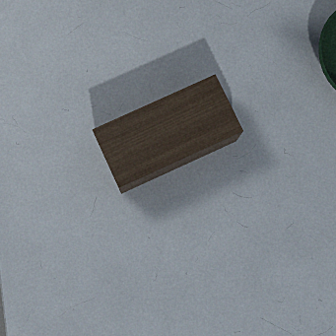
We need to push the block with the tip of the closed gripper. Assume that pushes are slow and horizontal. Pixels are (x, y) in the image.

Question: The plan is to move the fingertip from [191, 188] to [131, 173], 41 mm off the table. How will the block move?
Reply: It slides, and turns clockwise by about 15° (seen from above).
